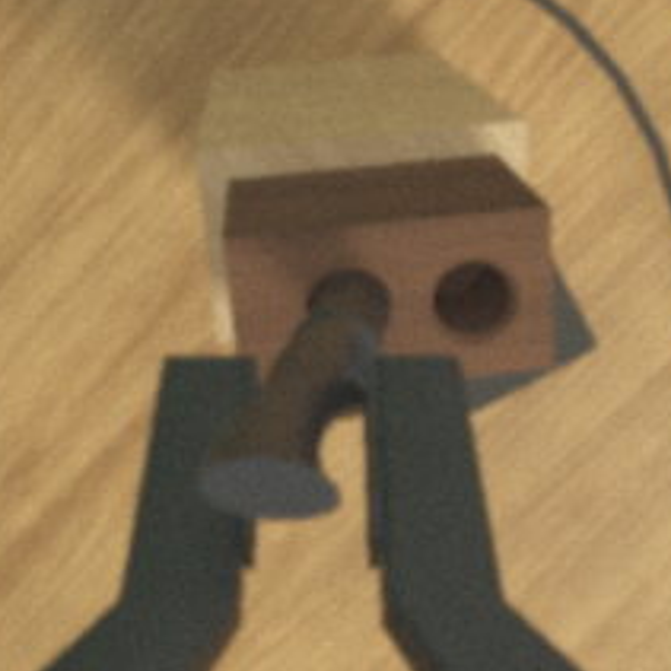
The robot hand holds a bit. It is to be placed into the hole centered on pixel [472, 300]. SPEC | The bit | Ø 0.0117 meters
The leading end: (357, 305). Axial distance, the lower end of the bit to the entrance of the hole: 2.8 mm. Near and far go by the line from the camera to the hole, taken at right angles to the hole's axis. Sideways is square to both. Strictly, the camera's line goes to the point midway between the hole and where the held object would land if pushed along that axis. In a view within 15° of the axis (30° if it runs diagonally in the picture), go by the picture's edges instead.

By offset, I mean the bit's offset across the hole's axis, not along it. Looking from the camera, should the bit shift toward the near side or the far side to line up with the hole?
Far side
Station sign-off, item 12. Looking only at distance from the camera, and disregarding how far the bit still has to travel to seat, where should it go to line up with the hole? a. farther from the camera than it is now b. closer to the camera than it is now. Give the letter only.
a
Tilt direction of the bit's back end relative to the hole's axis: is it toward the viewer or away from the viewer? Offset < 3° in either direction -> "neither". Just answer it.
Toward
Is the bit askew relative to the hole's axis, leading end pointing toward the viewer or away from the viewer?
Away
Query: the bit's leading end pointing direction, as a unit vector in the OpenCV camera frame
[0.12, -0.13, 0.98]
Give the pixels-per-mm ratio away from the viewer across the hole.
5.6
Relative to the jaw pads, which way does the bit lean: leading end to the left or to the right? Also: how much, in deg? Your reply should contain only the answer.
Right, 7.1°
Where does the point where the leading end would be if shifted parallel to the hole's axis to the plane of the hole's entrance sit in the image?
(355, 298)
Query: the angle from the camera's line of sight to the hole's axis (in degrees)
23.4°
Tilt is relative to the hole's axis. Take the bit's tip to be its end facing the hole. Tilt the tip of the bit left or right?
Left
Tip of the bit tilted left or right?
Right
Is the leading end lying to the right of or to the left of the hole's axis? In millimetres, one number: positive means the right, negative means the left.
-18
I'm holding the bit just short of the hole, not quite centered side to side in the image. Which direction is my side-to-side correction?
Rightward.
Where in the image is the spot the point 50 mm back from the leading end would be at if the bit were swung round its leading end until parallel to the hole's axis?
(397, 457)
